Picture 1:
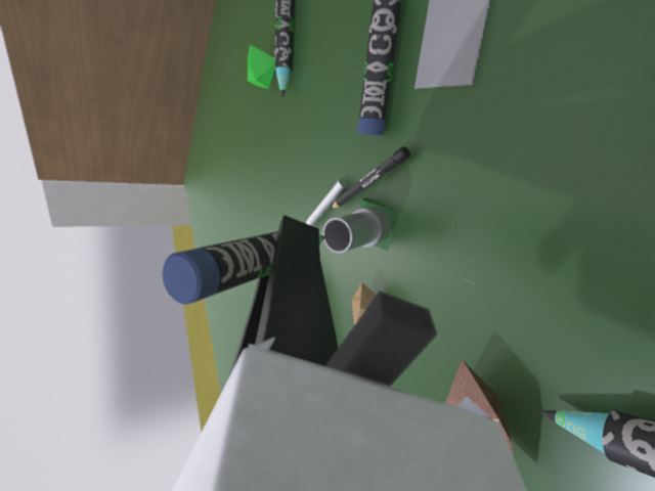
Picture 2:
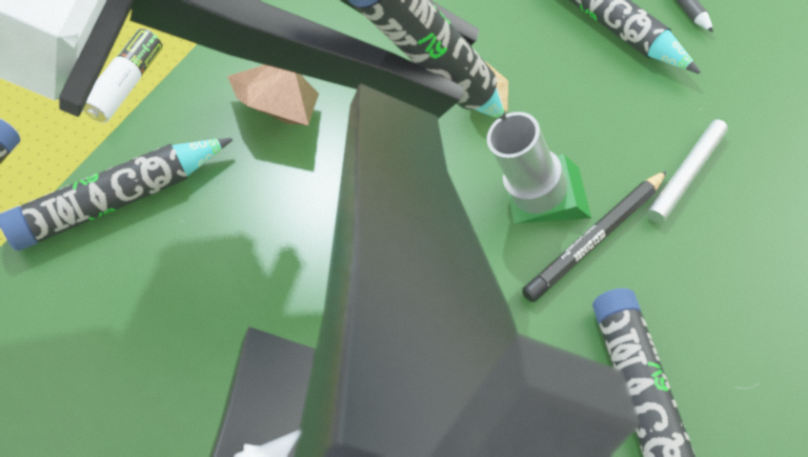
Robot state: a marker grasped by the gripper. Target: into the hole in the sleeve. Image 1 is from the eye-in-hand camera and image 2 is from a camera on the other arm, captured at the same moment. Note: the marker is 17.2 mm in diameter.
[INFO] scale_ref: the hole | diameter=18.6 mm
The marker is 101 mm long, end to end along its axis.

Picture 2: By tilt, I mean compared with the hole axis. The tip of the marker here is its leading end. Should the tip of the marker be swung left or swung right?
It should be swung left.

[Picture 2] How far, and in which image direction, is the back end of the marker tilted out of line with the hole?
11° to the left

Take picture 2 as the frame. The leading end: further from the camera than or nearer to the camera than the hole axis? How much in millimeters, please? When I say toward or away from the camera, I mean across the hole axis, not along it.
Nearer, 1.0 mm

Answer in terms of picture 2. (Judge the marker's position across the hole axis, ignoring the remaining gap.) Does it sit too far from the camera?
No.

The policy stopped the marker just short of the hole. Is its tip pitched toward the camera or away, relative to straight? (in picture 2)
Its tip is pitched away from the camera.

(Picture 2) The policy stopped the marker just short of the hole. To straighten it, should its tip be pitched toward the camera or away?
Its tip should be pitched toward the camera.
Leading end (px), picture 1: [323, 237]
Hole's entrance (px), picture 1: [336, 235]
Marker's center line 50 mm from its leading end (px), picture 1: [272, 252]
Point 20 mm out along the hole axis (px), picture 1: [315, 241]
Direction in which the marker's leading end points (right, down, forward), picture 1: [0.45, -0.15, 0.88]
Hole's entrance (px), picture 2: [512, 134]
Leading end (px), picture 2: [504, 118]
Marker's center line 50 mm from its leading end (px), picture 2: [441, 53]
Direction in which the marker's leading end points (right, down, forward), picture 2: [0.52, 0.31, 0.79]
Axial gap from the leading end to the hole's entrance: 12.4 mm
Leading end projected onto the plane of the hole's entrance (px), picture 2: [513, 136]
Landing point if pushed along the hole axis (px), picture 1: [336, 233]
